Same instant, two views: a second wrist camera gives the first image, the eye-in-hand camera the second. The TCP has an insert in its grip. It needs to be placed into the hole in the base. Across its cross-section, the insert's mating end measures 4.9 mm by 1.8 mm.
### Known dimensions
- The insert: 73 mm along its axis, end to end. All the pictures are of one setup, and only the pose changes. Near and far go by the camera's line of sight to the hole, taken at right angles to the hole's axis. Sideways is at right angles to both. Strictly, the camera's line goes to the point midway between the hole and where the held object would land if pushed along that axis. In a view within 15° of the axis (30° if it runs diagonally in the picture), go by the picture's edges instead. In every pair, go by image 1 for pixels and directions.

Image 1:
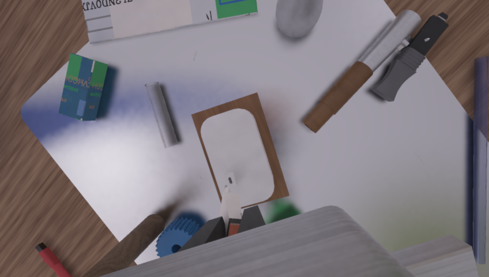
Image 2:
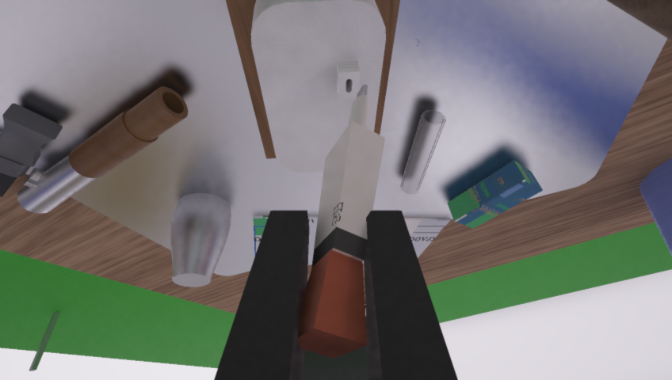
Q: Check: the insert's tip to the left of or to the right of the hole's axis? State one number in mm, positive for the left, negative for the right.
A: 0
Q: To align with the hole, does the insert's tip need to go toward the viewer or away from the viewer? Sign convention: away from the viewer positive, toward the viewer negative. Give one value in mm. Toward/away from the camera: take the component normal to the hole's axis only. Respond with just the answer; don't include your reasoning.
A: -4
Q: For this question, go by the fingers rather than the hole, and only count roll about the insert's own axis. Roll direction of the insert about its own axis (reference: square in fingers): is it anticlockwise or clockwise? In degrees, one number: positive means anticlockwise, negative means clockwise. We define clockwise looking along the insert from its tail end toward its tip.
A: -28
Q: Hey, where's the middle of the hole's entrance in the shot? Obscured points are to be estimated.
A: (230, 180)
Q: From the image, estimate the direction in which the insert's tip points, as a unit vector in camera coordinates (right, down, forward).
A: [-0.15, -0.12, 0.98]

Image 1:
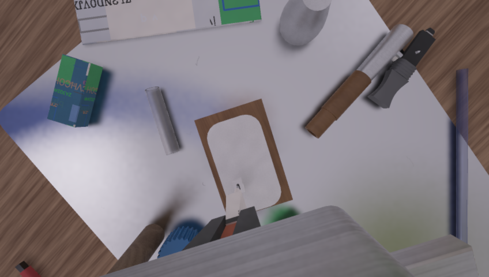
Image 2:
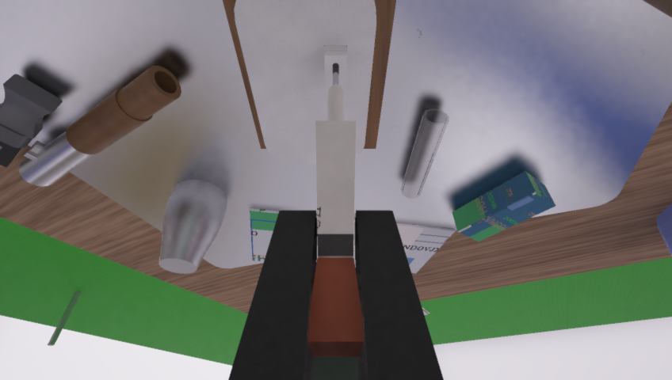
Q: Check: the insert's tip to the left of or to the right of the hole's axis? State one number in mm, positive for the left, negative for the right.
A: 0
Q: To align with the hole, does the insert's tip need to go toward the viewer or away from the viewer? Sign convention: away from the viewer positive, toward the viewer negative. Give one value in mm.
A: 0
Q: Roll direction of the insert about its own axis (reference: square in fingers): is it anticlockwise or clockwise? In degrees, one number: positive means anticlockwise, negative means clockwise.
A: 0
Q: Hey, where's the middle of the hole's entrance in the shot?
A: (238, 187)
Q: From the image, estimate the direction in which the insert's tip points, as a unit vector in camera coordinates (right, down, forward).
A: [0.00, -0.09, 1.00]

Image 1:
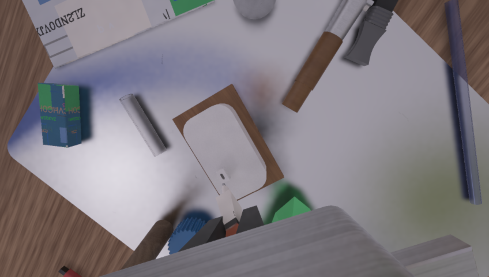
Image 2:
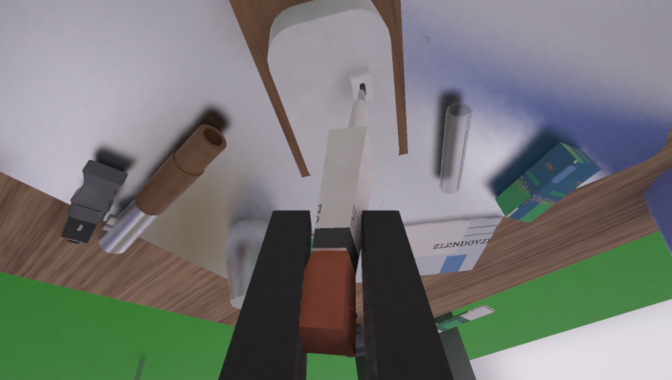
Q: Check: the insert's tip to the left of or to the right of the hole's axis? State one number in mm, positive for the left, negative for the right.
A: -4
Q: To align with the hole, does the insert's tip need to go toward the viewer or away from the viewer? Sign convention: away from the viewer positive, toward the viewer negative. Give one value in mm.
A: -1
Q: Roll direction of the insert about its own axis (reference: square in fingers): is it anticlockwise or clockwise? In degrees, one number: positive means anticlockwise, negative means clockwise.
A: 13
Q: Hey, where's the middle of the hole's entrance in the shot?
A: (222, 176)
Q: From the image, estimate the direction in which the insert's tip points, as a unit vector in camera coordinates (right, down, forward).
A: [-0.17, -0.16, 0.97]

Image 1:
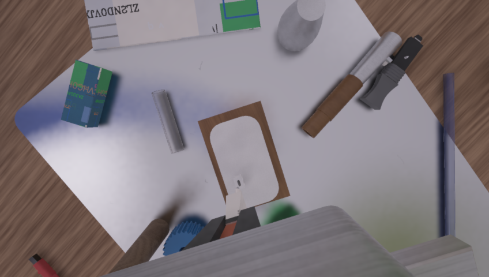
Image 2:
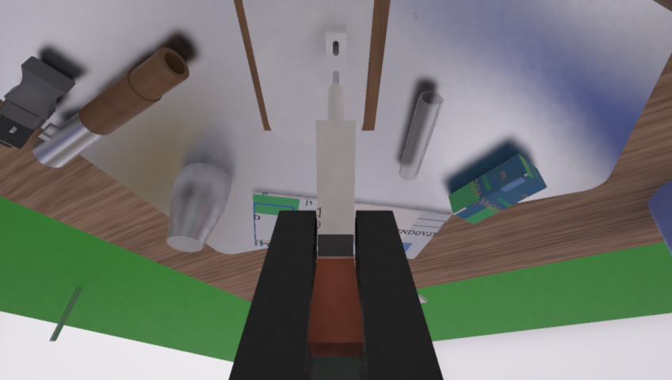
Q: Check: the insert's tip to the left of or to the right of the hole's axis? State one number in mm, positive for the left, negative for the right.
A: 0
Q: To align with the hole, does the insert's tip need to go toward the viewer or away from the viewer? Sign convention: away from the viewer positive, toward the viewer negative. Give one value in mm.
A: 0
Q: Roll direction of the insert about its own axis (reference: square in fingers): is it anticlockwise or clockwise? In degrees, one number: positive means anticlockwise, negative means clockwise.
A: 0
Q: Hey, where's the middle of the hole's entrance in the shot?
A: (239, 183)
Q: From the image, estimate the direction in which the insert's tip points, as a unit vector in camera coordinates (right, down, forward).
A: [0.00, -0.08, 1.00]

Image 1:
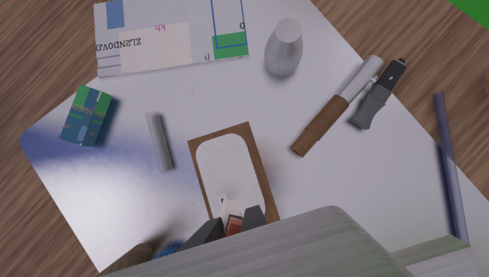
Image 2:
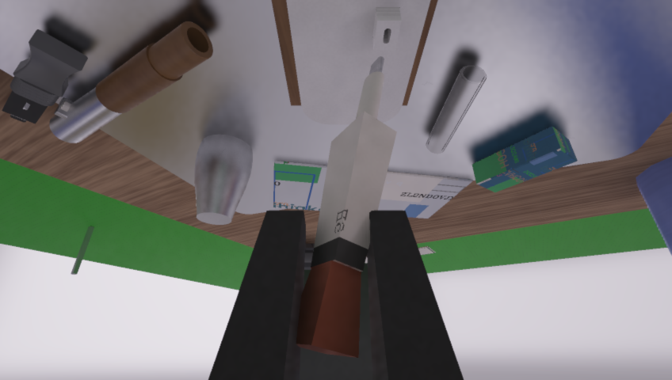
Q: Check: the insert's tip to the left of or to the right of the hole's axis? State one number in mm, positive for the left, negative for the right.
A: -3
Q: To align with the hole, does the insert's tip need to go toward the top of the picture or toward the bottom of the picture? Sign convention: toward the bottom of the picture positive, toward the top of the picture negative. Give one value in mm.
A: 1
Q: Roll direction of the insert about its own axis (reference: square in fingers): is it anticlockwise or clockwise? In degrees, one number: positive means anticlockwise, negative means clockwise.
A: -32
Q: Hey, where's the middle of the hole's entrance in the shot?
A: (222, 201)
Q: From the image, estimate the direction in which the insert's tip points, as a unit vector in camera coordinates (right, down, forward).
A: [-0.15, 0.09, 0.98]

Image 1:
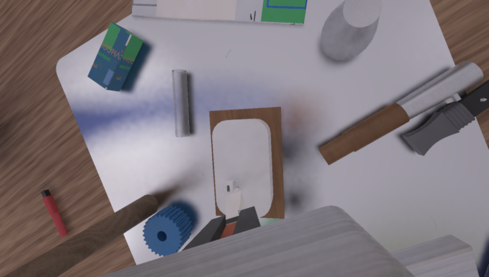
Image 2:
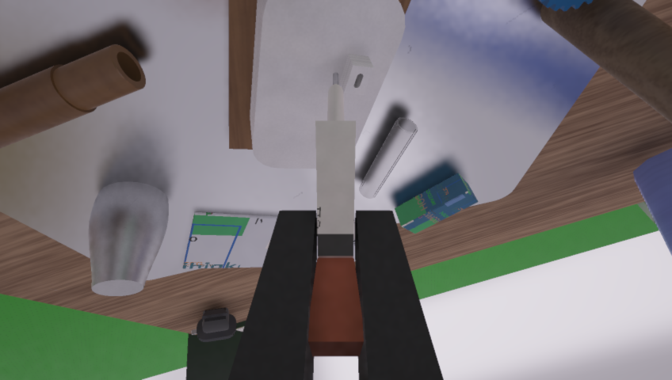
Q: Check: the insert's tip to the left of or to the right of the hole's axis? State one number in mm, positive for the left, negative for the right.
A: -7
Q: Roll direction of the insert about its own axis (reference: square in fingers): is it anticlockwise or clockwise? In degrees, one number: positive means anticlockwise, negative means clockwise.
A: 0
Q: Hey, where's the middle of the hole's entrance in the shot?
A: (228, 188)
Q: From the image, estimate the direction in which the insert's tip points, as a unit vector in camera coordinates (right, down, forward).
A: [0.00, -0.09, 1.00]
